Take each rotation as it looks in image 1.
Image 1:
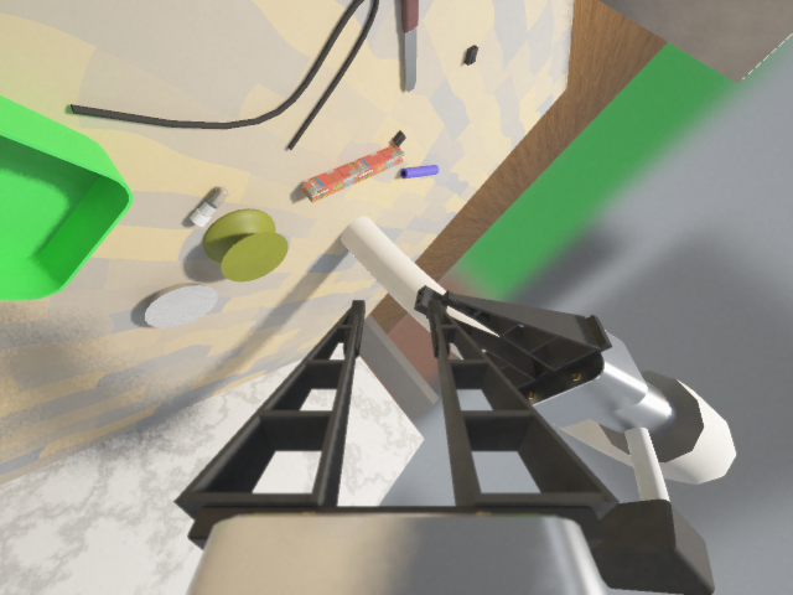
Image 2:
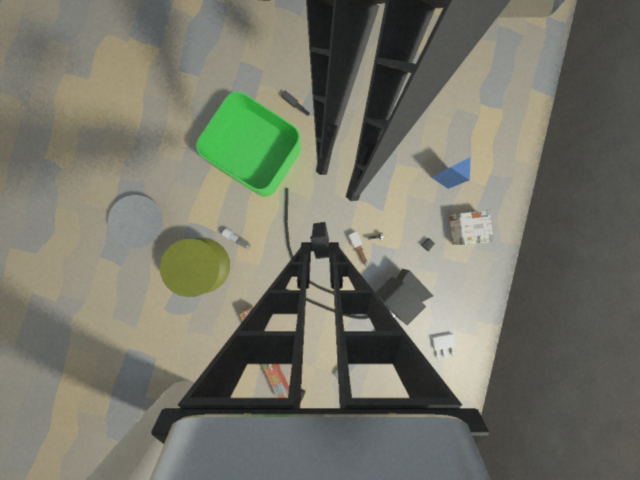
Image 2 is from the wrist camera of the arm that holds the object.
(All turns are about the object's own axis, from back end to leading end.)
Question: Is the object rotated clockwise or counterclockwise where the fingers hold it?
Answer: Clockwise

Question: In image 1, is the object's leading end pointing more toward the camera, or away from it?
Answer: Toward

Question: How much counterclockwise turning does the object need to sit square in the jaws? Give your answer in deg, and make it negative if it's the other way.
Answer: +11
